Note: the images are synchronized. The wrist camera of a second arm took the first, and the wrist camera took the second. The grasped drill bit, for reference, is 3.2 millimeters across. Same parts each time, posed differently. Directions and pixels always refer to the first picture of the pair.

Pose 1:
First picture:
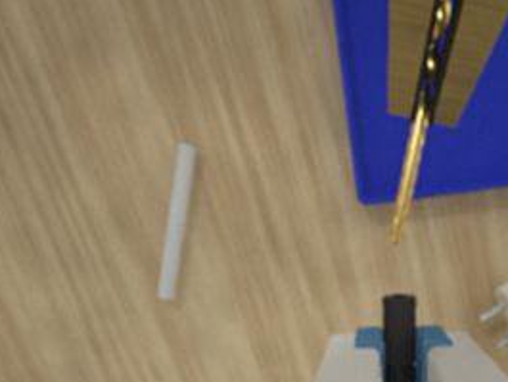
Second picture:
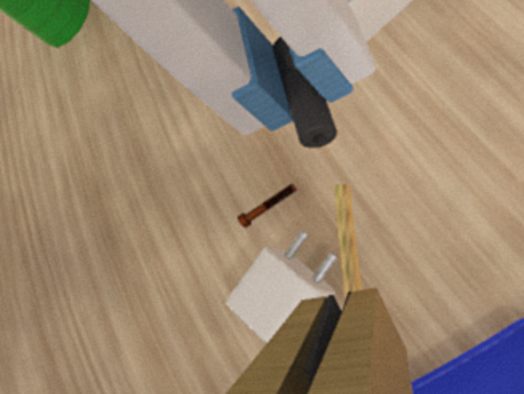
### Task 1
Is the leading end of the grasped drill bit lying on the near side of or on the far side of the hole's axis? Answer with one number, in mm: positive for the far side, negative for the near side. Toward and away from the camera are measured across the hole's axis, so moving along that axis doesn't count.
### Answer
+1.1
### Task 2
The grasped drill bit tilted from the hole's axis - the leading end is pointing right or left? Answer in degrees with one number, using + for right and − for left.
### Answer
-12
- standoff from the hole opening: 11.8 mm

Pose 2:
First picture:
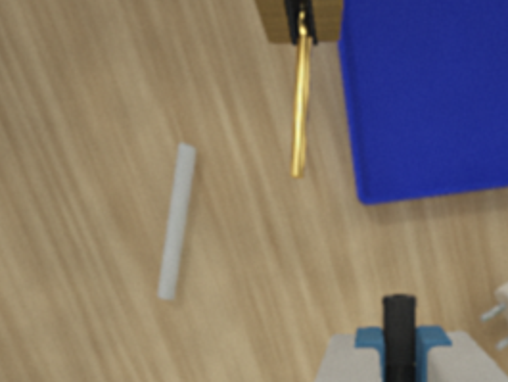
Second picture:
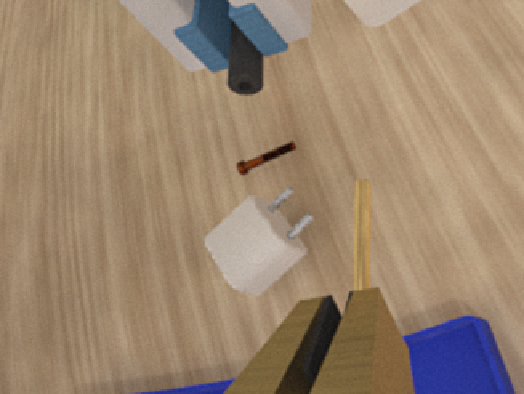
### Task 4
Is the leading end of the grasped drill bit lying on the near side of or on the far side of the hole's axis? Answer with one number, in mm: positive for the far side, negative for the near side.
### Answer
+7.3
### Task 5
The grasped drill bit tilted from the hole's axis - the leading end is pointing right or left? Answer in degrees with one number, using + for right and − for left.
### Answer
-8
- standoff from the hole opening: 26.6 mm

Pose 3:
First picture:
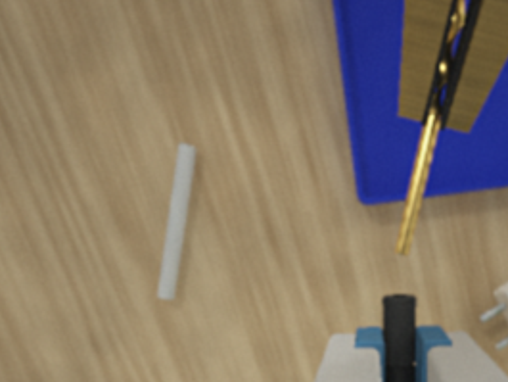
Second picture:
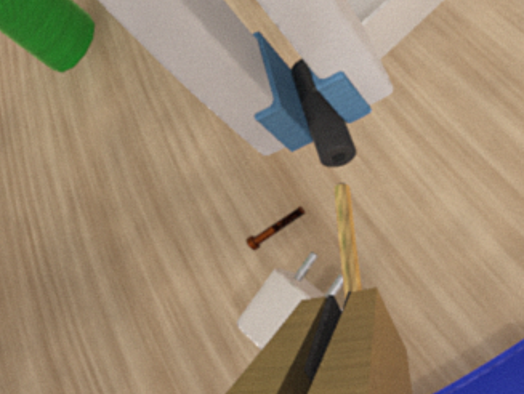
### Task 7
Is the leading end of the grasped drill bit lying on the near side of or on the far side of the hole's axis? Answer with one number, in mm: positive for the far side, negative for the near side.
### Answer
-5.5
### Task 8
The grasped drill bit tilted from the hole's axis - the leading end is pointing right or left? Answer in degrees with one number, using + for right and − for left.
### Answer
-14
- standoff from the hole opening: 9.9 mm

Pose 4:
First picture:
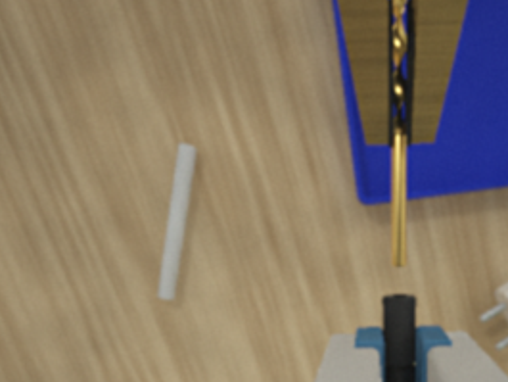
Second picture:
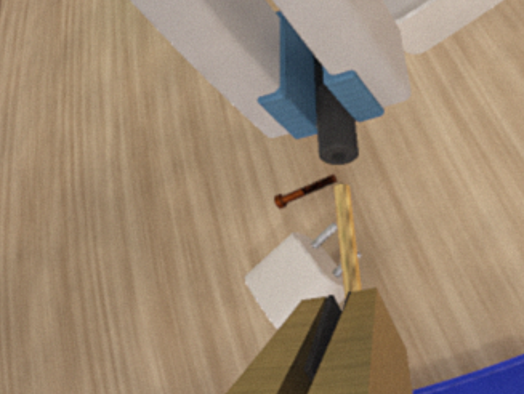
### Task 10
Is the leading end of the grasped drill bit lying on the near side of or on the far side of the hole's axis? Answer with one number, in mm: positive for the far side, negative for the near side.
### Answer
0.0
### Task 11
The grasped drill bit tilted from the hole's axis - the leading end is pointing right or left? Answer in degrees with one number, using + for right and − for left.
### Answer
0
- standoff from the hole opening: 6.8 mm
